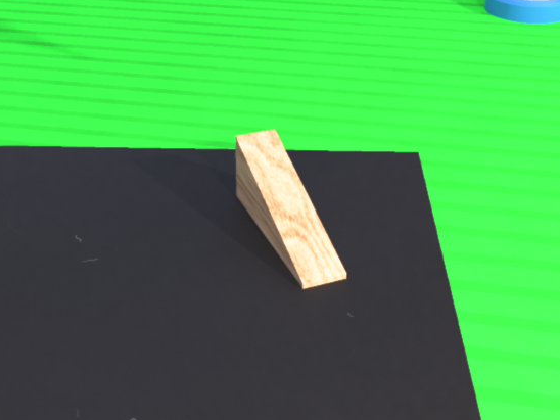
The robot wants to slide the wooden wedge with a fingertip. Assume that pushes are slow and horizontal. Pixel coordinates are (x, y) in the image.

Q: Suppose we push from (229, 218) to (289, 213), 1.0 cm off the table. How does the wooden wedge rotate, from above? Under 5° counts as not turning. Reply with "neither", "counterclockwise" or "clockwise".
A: counterclockwise
